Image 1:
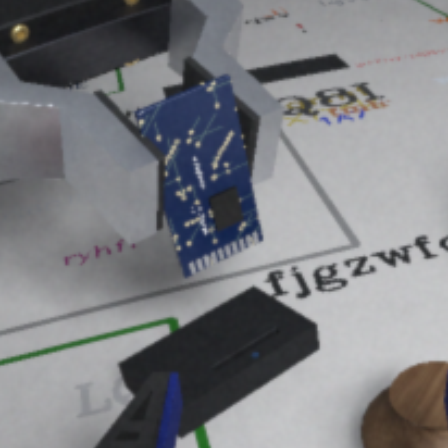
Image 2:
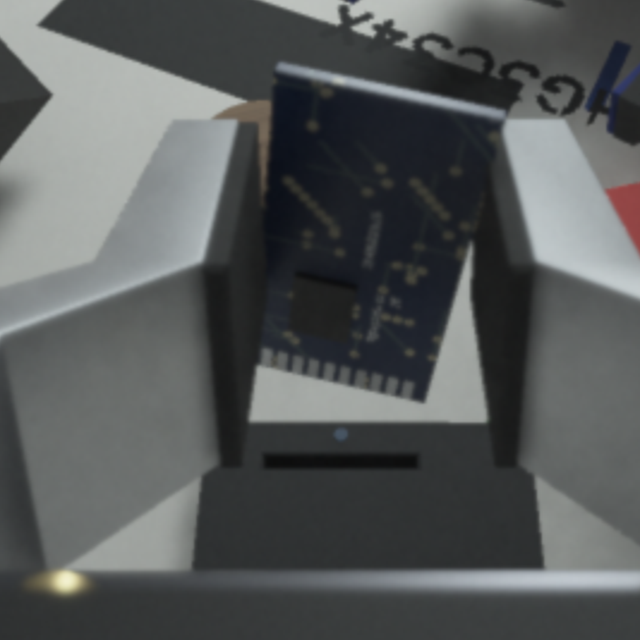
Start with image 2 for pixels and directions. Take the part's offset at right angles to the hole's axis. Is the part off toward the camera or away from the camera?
toward the camera
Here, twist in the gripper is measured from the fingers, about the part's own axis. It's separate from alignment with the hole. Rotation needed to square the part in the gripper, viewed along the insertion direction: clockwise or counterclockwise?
Counterclockwise
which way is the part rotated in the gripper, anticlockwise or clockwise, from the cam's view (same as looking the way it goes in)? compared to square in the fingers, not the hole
clockwise
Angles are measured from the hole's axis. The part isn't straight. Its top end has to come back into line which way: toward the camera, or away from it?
toward
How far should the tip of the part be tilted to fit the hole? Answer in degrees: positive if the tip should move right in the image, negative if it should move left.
+6.9°
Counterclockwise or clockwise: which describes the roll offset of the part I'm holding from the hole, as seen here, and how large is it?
Clockwise, 11.2°.
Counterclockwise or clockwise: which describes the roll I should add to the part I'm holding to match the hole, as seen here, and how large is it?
Counterclockwise, 11.2°.
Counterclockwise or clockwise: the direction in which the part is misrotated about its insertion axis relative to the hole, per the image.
clockwise
